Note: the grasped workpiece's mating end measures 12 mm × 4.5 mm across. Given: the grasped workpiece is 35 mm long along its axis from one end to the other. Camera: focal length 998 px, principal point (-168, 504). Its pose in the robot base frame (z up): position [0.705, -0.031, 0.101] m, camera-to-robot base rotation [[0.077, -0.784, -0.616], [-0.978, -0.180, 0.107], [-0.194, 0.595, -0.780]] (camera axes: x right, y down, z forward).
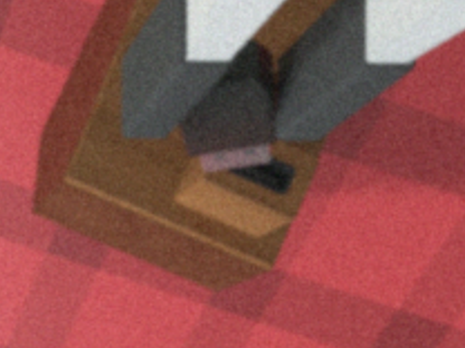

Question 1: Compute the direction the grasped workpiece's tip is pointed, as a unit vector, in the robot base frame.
[-0.60, -0.36, -0.71]

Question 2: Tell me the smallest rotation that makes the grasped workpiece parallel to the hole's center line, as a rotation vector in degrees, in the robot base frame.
[24, -3, -18]

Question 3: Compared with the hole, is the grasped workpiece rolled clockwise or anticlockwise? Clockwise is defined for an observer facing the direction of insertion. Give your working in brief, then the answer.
Across its tip, its midline runs from (203, 161) to (270, 150)
Matched to the hole, that would run from (206, 150) to (268, 162)
So it's rolled about 22° anticlockwise
Answer: anticlockwise

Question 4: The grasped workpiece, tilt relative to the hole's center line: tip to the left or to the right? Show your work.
Tip at (236, 156)
30 mm back along its center line: (221, 79)
If it were straight, that would be at (320, 98)
The difference has a component of 86.5 px to the left
At about 5.97 px/mm, that's 86.5 / 5.97 = 14.5 mm
Its tail end leans asin(14.5 / 30) = 29° that way, so its tip points to the right
Answer: right

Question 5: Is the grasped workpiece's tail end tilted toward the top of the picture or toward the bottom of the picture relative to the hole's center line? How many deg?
8° up

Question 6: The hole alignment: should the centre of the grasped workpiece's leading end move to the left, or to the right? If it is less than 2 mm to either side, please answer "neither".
right

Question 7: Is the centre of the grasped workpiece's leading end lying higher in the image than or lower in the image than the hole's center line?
lower

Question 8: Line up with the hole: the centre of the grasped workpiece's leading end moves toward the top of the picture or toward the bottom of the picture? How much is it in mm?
3.3 mm up
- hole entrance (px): (261, 169)
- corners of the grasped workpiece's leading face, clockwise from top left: (203, 150), (270, 139), (271, 162), (203, 172)
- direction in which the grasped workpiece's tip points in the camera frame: [0.44, 0.11, 0.89]
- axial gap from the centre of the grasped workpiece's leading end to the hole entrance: 19.3 mm
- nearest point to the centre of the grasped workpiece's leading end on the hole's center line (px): (309, 139)
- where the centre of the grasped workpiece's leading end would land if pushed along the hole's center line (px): (195, 184)
